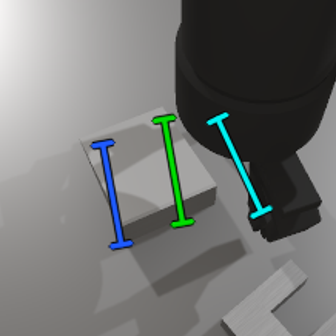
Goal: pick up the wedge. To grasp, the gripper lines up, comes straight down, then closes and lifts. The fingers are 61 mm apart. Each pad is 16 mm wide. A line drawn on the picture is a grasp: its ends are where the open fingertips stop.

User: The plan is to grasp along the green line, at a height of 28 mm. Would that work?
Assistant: No
